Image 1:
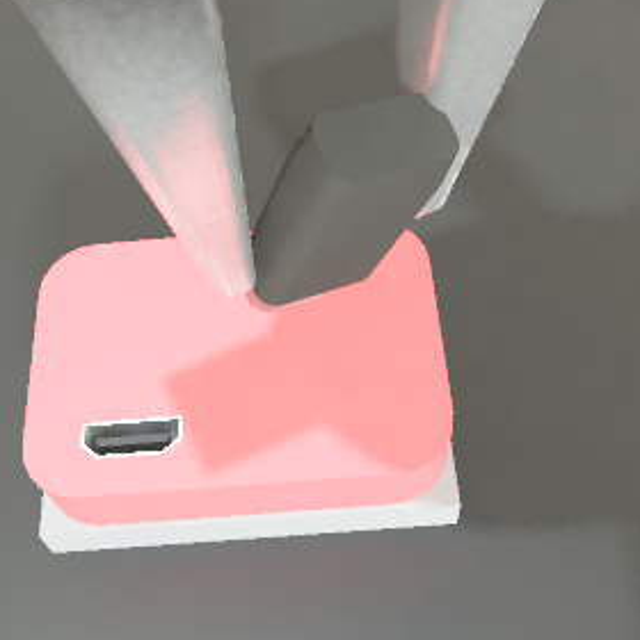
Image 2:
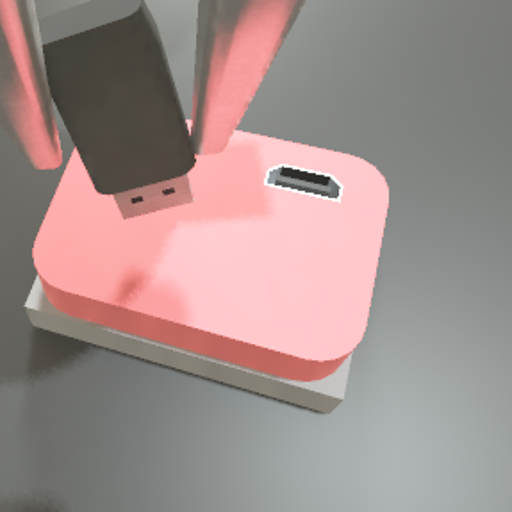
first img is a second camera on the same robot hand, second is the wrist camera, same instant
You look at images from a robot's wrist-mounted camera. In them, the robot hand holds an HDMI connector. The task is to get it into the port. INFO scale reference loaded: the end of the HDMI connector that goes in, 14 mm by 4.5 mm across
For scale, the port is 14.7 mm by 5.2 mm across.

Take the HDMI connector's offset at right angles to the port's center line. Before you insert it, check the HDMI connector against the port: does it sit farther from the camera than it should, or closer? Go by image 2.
Closer
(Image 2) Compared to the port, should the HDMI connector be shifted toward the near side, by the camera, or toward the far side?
Toward the far side, 16.6 mm.
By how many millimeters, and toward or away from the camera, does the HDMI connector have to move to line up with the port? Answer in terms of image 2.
16.6 mm away from the camera.
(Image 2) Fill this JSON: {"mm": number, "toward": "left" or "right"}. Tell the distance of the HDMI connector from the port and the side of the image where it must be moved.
{"mm": 27.5, "toward": "right"}
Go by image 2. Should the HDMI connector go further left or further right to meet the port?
right
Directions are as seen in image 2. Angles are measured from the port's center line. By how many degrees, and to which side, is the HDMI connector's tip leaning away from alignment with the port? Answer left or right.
19 degrees, right
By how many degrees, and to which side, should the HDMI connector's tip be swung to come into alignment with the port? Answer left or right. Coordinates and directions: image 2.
19 degrees, left
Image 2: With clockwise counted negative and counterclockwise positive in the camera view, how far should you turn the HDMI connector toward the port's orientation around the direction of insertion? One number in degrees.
-22°
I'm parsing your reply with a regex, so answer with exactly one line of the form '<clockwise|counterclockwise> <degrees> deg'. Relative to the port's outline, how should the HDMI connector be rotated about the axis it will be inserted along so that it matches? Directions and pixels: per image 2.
clockwise 22 deg
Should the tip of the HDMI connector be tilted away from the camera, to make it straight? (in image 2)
Yes
